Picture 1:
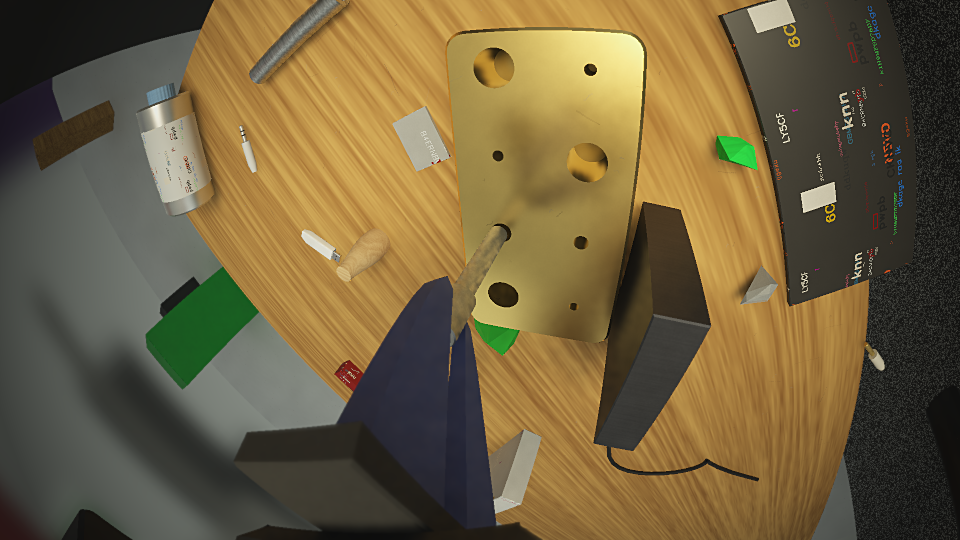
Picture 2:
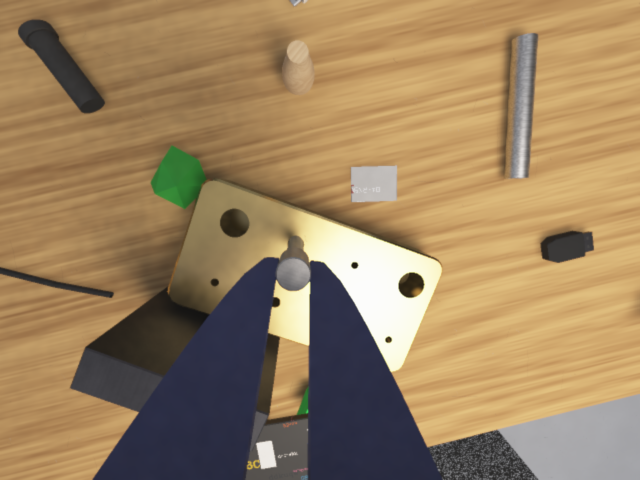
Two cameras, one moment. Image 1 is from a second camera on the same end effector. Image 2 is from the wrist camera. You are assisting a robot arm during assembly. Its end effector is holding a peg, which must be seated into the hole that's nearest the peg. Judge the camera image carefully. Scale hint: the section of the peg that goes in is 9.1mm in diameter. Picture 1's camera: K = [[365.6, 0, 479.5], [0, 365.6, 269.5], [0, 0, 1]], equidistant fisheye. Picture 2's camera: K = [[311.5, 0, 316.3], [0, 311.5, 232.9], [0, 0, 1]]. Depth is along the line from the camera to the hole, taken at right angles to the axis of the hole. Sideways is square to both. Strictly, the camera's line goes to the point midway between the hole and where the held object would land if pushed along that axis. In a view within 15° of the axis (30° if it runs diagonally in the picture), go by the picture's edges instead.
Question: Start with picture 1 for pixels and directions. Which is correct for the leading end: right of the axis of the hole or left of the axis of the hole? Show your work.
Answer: Leading end at [498, 234], hole at [501, 232]
Gap along the axis ≈ 1.0 mm
Pushed straight in, it lands at [498, 233]
Its miss has a component of 1.8 px left
Scale that way ≈ 2.05 px/mm
Offset = 1.8 / 2.05 = 0.9 mm
Answer: left
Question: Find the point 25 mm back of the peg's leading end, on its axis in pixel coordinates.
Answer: [481, 261]
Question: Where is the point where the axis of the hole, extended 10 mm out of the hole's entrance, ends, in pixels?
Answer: [495, 242]
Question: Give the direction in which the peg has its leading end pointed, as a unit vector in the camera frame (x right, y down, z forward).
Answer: [0.33, -0.56, 0.76]
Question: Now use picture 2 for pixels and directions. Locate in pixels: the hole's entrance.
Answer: [295, 244]
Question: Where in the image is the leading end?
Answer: [296, 243]
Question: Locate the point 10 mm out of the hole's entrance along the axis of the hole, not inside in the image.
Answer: [295, 247]
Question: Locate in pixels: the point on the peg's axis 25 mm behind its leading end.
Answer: [295, 251]
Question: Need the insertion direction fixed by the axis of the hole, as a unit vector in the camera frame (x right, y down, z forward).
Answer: [-0.05, -0.14, 0.99]
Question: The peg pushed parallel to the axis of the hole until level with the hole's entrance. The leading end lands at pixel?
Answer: [296, 242]
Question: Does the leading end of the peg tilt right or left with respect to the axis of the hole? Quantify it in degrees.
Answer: 0°
